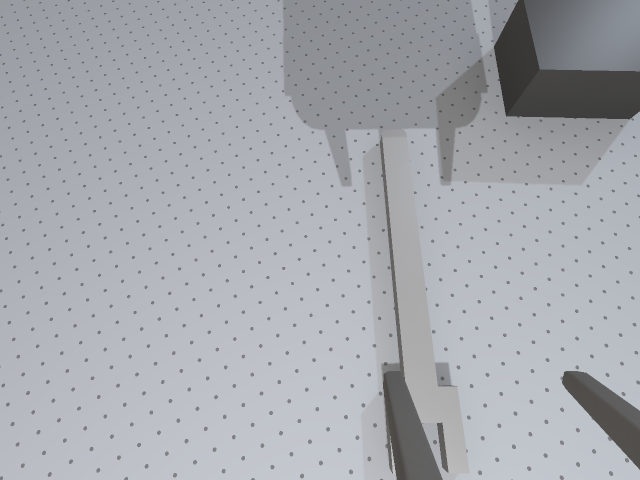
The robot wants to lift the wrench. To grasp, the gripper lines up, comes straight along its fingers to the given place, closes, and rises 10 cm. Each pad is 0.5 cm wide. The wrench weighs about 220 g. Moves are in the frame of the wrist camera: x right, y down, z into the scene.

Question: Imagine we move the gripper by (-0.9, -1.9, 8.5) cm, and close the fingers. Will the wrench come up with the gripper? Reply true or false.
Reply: true

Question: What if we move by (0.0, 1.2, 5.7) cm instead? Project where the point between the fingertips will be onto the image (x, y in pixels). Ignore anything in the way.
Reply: (421, 353)

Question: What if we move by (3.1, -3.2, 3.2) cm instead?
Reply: (521, 259)

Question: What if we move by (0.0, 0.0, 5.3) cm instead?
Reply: (424, 329)

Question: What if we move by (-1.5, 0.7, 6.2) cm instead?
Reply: (387, 337)
